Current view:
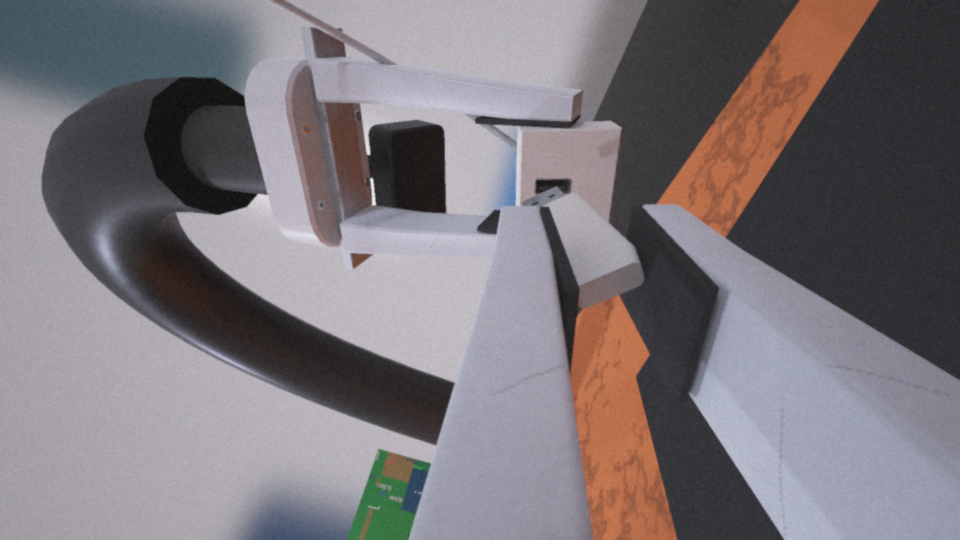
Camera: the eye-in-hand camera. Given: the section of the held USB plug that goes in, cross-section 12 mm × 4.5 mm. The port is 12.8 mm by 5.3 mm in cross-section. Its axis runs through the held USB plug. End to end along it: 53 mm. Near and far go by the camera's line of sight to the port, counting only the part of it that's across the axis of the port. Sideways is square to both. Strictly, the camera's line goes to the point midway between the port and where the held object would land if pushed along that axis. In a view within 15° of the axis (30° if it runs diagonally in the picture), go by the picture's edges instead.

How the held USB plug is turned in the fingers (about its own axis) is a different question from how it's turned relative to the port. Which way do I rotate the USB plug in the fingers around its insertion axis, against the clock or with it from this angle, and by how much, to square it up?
With the clock, 22°

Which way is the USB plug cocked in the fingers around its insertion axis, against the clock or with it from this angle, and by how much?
Against the clock, 22°

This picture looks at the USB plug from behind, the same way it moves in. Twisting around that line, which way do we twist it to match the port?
Clockwise.

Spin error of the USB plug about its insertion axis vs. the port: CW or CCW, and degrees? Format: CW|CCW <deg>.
CCW 22

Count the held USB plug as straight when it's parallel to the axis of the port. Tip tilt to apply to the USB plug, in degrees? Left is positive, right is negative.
-8°

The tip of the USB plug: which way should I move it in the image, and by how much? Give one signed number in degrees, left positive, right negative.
-8°

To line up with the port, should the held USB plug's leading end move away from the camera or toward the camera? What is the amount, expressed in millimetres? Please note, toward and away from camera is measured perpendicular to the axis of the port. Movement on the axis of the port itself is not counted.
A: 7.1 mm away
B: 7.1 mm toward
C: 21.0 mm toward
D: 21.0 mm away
A

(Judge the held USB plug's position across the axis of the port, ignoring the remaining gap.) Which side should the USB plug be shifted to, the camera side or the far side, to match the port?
The far side, 7.1 mm.

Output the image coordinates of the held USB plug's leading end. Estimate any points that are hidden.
[541, 200]

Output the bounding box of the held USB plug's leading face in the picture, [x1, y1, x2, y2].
[520, 185, 561, 214]

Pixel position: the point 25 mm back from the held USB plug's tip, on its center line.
[565, 231]

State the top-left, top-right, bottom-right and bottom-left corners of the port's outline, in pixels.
[536, 179], [570, 179], [569, 193], [535, 193]

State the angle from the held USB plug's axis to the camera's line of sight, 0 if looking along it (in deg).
24

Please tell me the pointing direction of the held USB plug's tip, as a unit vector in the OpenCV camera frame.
[-0.13, -0.47, 0.87]

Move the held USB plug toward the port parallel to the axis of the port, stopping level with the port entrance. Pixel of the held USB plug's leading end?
[532, 175]

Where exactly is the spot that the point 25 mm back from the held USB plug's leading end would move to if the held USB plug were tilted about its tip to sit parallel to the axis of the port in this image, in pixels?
[551, 231]
